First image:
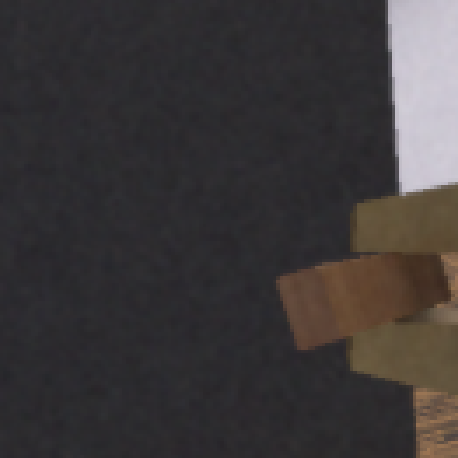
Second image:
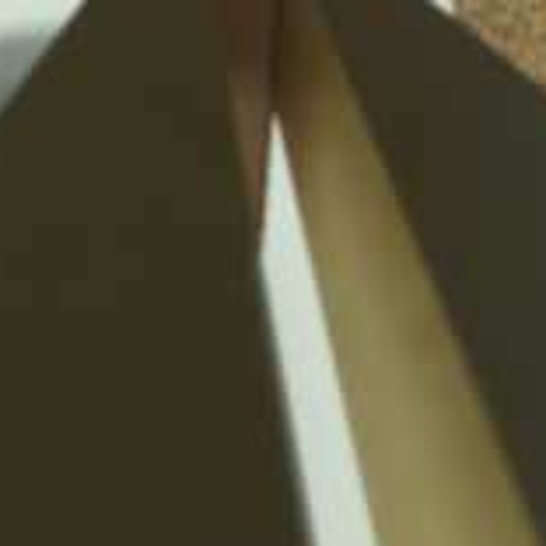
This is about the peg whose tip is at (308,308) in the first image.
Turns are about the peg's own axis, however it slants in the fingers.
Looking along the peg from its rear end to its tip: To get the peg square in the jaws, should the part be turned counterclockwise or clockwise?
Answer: counterclockwise
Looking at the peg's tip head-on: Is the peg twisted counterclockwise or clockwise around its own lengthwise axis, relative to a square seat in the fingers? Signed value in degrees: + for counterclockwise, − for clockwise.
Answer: 18
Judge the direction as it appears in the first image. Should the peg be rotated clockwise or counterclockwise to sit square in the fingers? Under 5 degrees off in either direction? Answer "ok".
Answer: clockwise
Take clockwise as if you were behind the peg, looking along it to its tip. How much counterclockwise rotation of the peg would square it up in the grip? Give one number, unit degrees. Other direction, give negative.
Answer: 18
